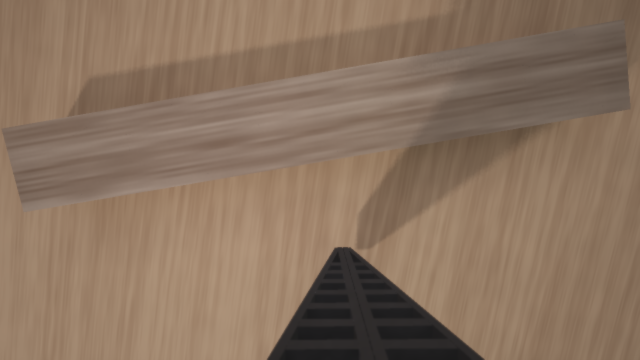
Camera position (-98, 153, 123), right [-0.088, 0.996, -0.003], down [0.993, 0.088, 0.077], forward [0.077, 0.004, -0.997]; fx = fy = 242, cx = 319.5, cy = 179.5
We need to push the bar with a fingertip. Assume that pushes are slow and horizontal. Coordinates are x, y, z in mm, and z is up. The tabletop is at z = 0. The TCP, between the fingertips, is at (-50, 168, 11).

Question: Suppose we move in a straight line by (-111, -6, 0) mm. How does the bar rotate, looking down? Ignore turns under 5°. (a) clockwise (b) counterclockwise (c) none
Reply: b

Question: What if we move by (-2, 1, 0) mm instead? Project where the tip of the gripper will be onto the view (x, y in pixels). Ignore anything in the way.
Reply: (345, 259)

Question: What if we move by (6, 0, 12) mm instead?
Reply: (343, 289)

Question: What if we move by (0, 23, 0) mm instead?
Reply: (390, 268)
